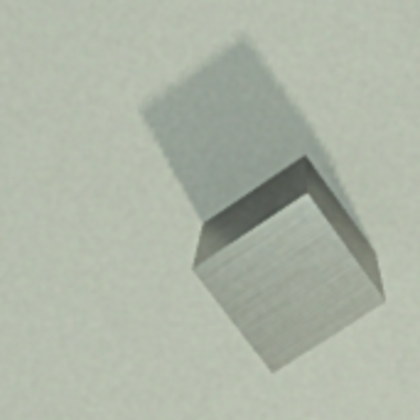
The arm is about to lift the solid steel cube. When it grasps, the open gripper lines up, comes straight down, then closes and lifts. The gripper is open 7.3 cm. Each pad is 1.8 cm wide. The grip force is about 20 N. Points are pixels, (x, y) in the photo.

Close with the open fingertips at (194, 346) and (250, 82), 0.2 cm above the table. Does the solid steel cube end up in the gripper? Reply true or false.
false
